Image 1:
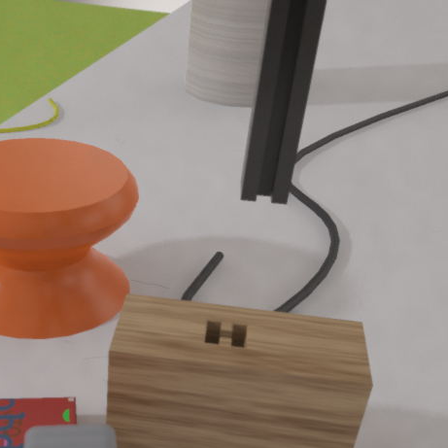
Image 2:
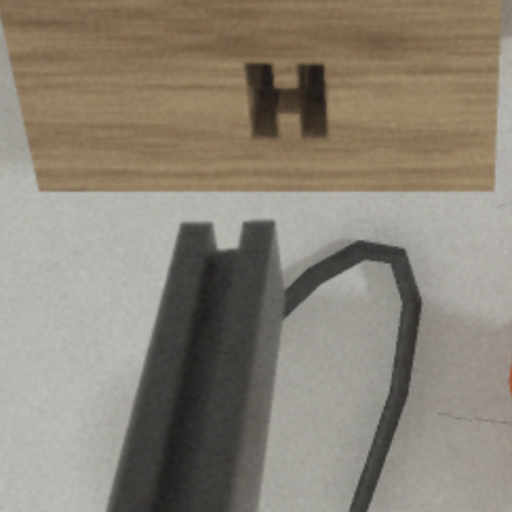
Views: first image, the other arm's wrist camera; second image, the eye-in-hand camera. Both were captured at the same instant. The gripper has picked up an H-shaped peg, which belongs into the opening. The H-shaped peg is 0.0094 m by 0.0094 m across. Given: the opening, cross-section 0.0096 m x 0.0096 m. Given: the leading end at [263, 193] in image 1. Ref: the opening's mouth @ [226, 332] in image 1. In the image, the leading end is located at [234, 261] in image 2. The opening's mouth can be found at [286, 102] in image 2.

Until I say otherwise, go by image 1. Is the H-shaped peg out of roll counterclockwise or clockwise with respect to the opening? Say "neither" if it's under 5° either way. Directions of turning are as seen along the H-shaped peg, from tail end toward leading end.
neither

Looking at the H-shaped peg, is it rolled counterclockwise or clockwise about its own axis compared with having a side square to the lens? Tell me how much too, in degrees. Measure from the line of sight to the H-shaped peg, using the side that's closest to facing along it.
5.1° counterclockwise

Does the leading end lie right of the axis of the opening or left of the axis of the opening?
Right

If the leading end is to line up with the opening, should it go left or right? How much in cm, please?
0.31 cm left

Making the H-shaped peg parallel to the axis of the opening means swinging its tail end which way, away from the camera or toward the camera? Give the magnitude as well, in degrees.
0.4° toward
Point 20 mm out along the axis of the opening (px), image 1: [237, 258]
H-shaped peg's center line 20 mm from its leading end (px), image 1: [279, 96]
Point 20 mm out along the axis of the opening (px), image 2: [275, 181]
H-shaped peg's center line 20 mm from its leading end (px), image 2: [211, 381]
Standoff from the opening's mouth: 3.57 cm
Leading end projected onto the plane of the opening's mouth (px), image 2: [261, 107]
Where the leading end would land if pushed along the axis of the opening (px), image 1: [239, 333]

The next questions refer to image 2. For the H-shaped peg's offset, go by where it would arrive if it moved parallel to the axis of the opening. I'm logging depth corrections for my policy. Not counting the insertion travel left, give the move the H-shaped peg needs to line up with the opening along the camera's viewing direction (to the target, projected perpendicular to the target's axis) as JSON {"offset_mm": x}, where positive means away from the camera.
{"offset_mm": -1.3}

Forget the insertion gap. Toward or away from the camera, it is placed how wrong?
Too far away from the camera
